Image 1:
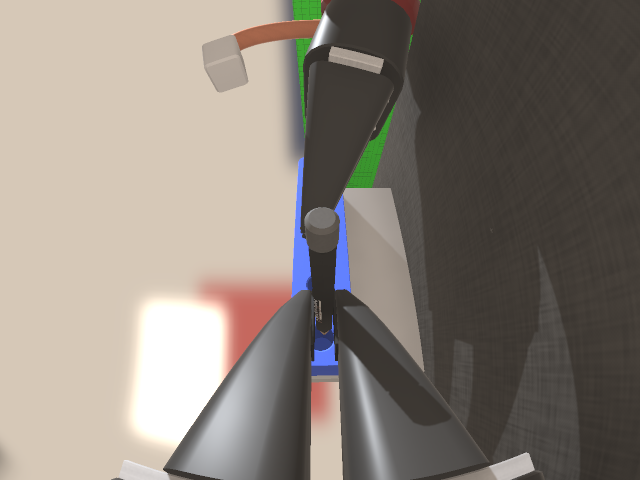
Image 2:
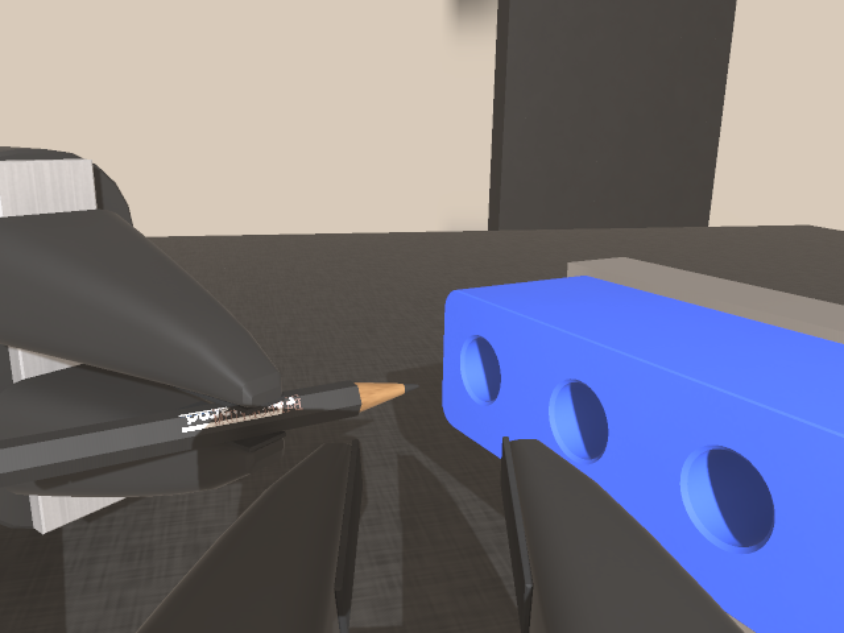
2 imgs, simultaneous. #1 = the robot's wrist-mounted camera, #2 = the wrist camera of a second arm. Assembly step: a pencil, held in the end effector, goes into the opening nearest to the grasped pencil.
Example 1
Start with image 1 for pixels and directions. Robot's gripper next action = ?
It's lined up and straight, so guide it straight in.
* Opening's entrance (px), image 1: (320, 337)
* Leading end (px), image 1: (324, 334)
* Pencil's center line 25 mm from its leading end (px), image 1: (323, 318)
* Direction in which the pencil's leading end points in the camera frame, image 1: [0.02, 0.57, 0.82]
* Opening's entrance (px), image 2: (479, 370)
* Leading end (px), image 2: (417, 385)
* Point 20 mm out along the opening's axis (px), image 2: (405, 384)
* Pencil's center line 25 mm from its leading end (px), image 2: (315, 405)
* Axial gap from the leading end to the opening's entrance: 15.3 mm
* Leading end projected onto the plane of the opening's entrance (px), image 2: (473, 375)
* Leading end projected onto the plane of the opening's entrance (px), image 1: (324, 341)
